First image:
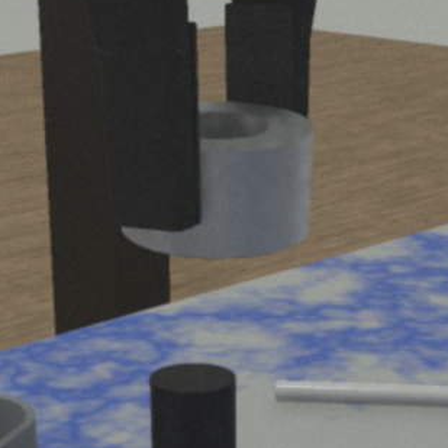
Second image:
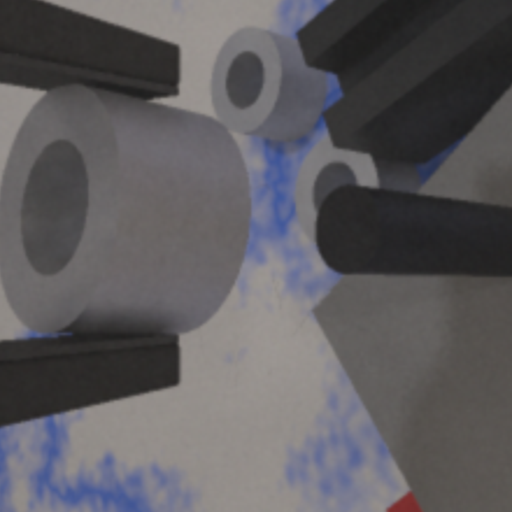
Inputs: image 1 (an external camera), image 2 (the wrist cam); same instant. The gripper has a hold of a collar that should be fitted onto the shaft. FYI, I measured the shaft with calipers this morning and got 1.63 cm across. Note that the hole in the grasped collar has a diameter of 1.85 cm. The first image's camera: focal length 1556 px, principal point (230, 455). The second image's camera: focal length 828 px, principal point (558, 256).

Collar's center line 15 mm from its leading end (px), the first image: (216, 146)
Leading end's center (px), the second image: (183, 223)
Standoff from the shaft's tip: 29 mm

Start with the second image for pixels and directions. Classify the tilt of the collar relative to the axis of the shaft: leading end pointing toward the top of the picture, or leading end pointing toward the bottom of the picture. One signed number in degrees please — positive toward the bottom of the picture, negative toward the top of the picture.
3

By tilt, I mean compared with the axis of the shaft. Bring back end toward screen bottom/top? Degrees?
Toward screen bottom, 3°
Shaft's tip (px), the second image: (346, 229)
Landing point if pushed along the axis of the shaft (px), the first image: (217, 380)
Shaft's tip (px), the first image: (192, 377)
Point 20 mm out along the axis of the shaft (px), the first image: (191, 274)
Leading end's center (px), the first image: (215, 228)
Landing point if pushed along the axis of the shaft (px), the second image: (327, 233)
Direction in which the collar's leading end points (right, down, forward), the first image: [-0.01, 0.89, 0.45]
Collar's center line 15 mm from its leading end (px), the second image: (81, 210)
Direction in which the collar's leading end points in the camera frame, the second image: [0.56, 0.08, 0.83]
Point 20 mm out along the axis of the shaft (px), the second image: (254, 222)
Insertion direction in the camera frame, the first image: [0.01, 0.92, 0.39]

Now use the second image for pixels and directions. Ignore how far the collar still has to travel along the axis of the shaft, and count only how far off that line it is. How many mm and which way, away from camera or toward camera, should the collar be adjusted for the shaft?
5 mm toward the camera.

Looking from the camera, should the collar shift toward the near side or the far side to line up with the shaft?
Near side

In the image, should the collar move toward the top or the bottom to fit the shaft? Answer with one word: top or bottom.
top

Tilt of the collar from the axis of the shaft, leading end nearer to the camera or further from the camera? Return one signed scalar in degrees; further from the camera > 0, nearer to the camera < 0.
-3

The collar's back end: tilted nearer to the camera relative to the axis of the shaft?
No

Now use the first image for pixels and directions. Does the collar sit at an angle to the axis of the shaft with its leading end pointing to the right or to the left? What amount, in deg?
Left, 1 deg

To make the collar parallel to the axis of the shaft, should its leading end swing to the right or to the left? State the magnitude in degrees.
Right, 1 deg
